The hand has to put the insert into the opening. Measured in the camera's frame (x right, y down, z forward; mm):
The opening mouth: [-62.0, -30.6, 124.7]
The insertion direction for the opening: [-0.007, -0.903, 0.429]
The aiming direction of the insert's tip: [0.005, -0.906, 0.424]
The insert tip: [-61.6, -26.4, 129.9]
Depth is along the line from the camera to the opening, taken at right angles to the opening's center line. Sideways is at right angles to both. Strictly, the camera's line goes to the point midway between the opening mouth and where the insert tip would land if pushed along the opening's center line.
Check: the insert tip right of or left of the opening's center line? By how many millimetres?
right, 4 mm

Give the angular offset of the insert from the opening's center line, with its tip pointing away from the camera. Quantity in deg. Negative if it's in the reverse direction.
-1

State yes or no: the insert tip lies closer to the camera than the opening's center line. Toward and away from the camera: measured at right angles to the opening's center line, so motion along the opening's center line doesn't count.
no

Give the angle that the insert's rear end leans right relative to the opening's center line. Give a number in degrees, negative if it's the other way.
0
